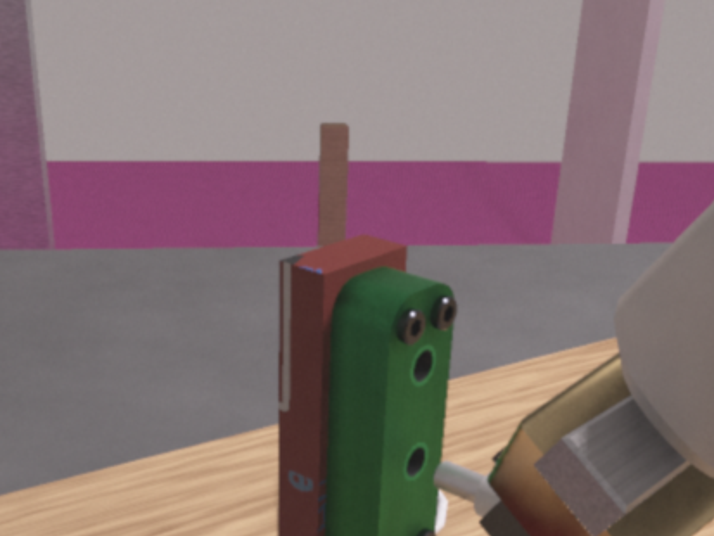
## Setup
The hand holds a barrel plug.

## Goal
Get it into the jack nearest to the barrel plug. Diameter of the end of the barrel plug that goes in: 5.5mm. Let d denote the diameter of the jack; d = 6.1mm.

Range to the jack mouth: 20.7 cm
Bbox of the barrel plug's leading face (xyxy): [432, 463, 445, 482]
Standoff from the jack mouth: 5.8 mm
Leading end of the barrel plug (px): (439, 473)
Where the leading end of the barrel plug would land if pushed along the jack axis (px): (414, 463)
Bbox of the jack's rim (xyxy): [406, 446, 425, 476]
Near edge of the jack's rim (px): (408, 458)
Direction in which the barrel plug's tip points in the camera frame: [-0.76, -0.34, 0.56]
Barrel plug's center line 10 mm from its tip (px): (483, 491)
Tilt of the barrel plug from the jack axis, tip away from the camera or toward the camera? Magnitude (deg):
1° away
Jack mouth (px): (415, 461)
